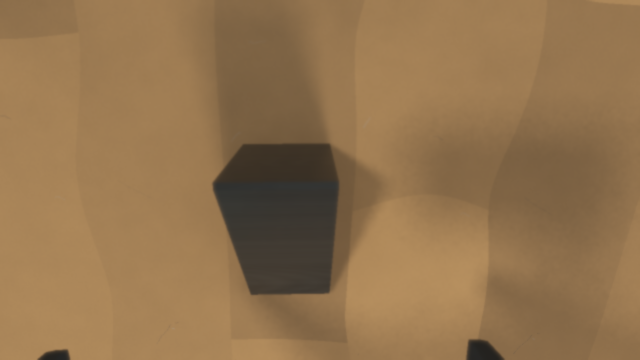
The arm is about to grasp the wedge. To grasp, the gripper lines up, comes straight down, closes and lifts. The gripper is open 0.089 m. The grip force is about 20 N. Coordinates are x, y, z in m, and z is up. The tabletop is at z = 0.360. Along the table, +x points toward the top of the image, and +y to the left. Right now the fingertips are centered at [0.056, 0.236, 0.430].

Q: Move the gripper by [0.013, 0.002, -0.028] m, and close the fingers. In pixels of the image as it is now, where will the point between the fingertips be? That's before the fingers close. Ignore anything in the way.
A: [273, 248]

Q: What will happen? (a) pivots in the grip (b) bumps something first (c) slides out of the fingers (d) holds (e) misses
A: e

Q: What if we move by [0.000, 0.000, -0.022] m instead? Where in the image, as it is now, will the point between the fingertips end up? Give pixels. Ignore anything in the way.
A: [278, 302]

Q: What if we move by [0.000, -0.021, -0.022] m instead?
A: [353, 303]
